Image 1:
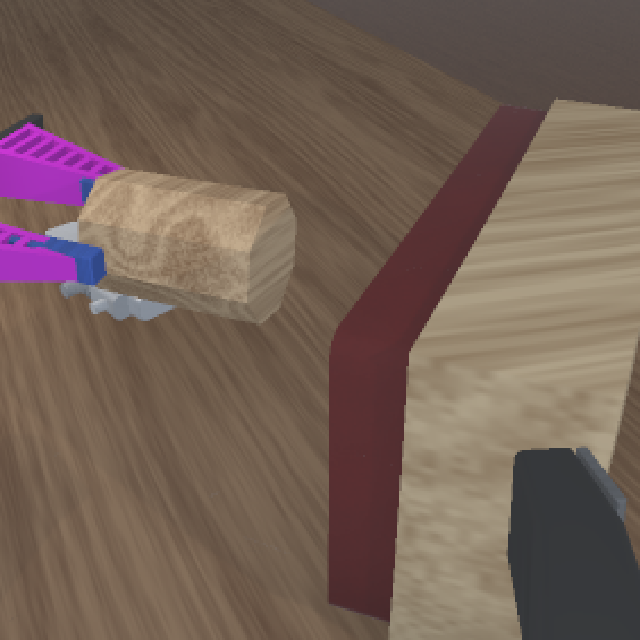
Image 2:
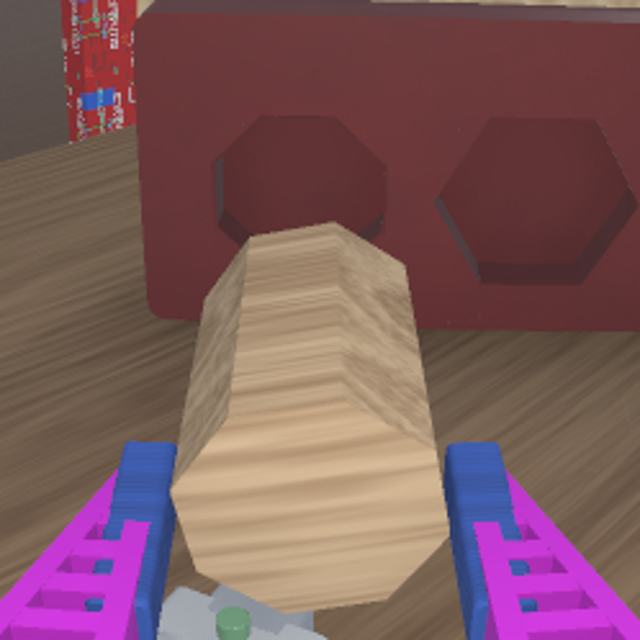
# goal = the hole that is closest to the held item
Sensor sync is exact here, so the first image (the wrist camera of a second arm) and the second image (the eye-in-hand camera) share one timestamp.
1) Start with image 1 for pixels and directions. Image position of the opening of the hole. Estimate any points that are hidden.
[462, 285]

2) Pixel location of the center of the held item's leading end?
[273, 259]

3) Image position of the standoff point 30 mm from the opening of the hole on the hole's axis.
[366, 266]

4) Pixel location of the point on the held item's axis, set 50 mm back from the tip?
[131, 232]

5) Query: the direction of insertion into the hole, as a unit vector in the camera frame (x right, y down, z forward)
[0.91, 0.14, -0.38]

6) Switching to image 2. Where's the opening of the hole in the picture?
[298, 198]

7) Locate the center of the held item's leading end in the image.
[312, 318]

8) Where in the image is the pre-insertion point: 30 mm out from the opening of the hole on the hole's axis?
[287, 253]

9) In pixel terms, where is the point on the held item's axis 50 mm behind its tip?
[311, 480]

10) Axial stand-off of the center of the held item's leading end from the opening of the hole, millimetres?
58 mm

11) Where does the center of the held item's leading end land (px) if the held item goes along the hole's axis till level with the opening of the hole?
[329, 199]

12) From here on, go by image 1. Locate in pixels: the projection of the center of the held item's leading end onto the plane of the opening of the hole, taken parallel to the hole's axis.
[455, 297]

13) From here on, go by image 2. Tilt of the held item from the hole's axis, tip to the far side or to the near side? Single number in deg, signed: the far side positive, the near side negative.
1

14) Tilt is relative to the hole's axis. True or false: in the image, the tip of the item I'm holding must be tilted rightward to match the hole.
True

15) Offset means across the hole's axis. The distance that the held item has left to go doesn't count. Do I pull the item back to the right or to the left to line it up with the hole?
left
